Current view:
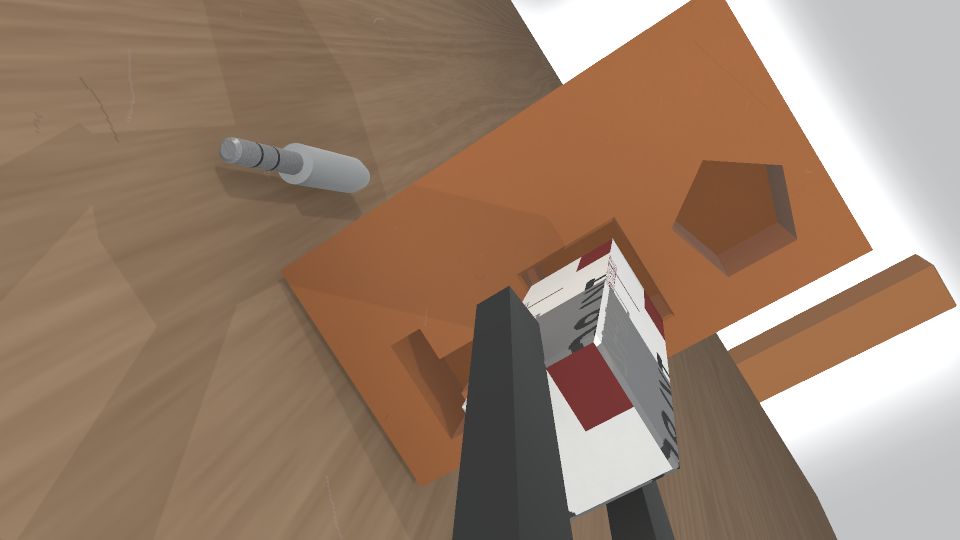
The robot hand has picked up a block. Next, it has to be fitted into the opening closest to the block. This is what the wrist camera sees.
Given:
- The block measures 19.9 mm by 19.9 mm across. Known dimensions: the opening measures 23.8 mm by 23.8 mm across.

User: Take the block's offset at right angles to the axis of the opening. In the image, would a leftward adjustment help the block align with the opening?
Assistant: Yes
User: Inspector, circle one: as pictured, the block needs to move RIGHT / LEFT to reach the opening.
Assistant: Left
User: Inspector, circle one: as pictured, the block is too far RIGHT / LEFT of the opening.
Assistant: Right
